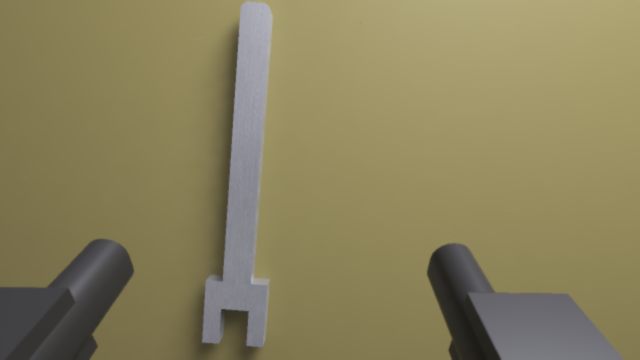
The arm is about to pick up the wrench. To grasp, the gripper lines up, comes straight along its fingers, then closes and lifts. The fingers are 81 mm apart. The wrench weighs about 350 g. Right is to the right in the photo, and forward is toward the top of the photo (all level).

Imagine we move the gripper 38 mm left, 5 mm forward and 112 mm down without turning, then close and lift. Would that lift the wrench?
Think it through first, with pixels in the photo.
Open fingertips: [175, 194] and [306, 196]
Their height above the table: 9 mm
Way in: clear.
The fingers overlap it by 5 mm from their tips.
Width at the pads: 17 mm
Once gripped, the pads press on it about 5° from head-on.
Weight: about 350 g
Center of mass: [244, 194]
The pads can hold that.
Answer: Yes

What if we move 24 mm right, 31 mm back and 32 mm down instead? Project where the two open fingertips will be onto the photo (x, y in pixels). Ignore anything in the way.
[246, 311] and [459, 313]

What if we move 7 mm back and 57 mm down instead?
[205, 234] and [384, 236]

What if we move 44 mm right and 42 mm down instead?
[300, 226] and [499, 228]
